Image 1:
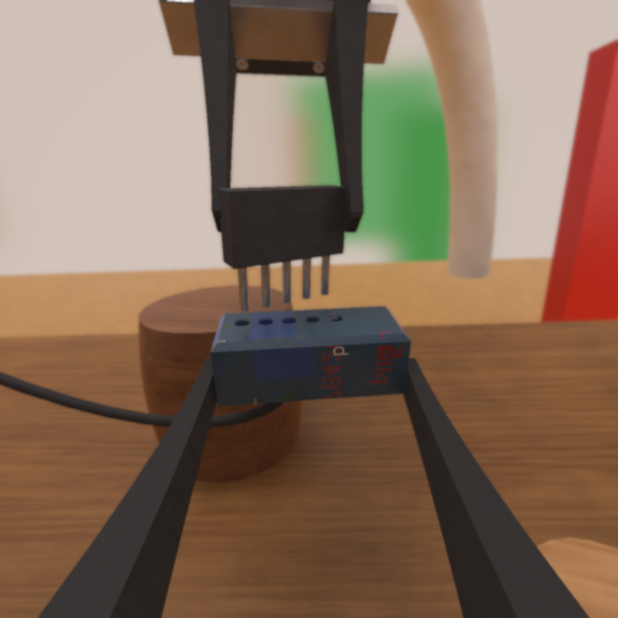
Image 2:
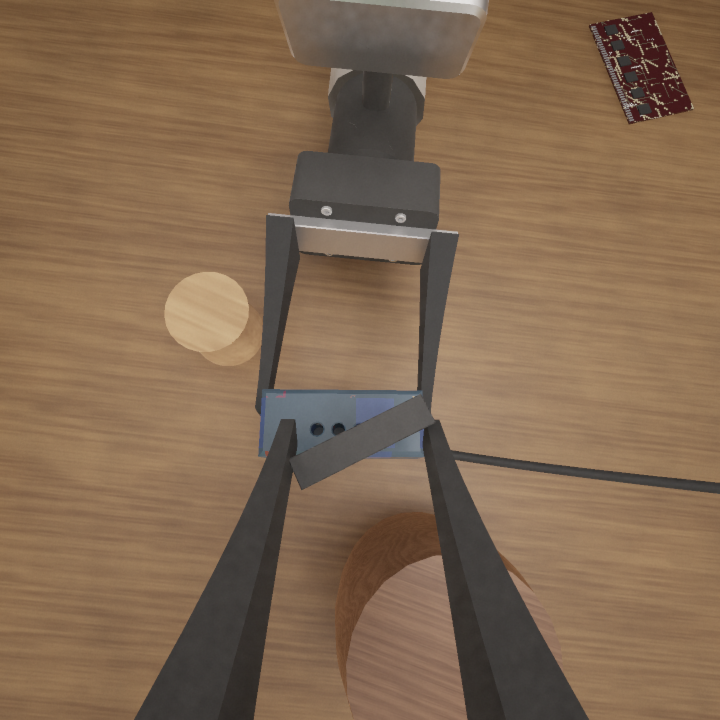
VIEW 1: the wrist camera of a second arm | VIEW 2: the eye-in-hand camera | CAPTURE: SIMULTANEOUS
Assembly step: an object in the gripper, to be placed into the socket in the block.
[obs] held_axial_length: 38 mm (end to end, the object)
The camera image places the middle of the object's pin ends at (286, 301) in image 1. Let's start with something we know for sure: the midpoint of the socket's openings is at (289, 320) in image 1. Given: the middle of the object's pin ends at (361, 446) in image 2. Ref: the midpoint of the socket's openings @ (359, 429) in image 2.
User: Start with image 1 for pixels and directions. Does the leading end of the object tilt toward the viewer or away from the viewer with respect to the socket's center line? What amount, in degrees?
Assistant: 1° toward
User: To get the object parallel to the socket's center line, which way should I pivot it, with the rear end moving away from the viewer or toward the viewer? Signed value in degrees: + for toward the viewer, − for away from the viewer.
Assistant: +1
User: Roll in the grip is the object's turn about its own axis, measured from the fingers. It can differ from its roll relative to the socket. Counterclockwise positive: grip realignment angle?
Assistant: -26°
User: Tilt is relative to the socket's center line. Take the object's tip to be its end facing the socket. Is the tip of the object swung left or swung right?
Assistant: It's swung left.
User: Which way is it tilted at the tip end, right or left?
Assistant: left
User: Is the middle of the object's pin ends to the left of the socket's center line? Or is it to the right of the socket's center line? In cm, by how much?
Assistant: 0.1 cm left
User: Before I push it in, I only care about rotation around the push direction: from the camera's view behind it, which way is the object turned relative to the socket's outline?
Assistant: Counterclockwise
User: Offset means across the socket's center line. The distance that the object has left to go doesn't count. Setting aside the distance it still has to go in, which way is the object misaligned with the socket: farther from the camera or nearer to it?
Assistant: Farther
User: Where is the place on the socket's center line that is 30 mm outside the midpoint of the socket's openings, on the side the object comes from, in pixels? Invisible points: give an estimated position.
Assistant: (286, 232)
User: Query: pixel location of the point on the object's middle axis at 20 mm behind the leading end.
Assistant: (286, 245)
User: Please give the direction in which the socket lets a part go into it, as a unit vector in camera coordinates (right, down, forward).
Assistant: [0.01, 0.91, 0.41]
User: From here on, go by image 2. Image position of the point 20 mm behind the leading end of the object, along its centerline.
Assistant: (362, 443)
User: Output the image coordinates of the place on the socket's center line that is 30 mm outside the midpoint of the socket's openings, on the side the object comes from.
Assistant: (363, 419)
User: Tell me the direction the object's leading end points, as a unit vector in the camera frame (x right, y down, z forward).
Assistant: [-0.01, 0.23, 0.97]
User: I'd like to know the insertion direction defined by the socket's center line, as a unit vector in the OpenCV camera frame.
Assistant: [-0.03, 0.26, 0.97]
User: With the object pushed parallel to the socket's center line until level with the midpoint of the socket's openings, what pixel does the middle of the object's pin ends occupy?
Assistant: (361, 446)
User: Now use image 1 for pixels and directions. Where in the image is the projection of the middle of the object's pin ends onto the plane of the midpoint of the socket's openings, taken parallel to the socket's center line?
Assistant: (287, 312)
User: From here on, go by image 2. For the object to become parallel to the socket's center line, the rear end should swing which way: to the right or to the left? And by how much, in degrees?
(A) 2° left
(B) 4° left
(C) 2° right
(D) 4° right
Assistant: C
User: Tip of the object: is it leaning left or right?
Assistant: Right.
